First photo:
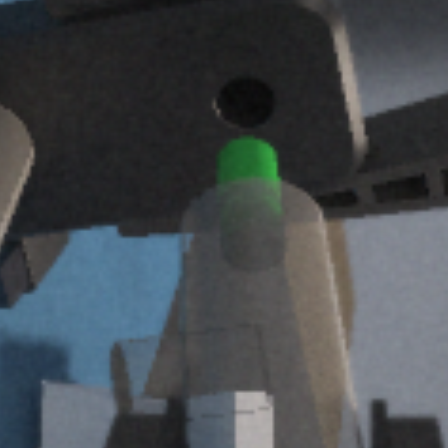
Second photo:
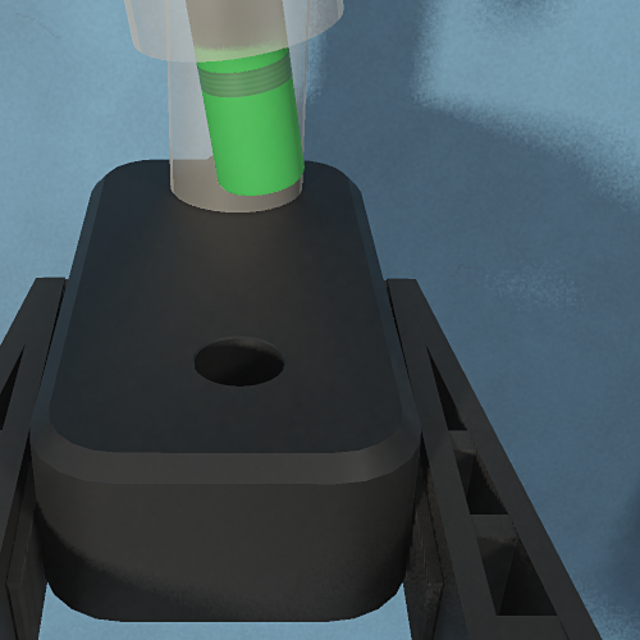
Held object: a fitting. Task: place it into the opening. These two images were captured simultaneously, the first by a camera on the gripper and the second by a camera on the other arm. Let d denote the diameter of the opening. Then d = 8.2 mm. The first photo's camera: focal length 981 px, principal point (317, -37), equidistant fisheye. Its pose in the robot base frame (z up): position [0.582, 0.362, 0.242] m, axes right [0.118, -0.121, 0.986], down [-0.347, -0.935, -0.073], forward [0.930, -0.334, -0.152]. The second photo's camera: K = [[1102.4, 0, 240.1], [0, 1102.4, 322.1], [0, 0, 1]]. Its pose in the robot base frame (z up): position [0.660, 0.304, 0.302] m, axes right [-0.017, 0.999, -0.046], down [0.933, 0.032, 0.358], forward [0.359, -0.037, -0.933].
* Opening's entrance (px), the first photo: (245, 103)
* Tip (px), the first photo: (246, 159)
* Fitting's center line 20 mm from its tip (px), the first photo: (256, 277)
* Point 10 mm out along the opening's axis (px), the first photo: (244, 138)
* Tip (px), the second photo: (261, 176)
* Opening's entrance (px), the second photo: (239, 360)
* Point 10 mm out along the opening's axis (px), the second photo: (240, 262)
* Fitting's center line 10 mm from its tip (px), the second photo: (243, 59)
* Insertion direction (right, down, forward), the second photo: [-0.01, 0.86, 0.51]
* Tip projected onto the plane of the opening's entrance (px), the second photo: (257, 365)
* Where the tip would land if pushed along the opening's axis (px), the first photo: (248, 92)

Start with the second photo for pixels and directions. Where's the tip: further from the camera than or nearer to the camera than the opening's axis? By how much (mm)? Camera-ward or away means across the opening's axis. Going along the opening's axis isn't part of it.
Nearer, 0.8 mm

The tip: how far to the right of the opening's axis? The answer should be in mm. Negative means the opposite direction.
1.7

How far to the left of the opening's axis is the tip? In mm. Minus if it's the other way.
-1.7

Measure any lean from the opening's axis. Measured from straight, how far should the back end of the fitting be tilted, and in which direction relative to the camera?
2°, away from the camera

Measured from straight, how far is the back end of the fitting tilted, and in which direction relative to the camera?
2°, toward the camera

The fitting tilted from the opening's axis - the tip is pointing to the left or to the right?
Right

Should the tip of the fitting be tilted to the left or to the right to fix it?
The tip should be tilted to the left.

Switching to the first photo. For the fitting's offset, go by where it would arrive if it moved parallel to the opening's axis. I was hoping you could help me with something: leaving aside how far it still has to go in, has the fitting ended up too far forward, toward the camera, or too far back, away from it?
forward

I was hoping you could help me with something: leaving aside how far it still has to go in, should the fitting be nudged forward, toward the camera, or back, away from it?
back
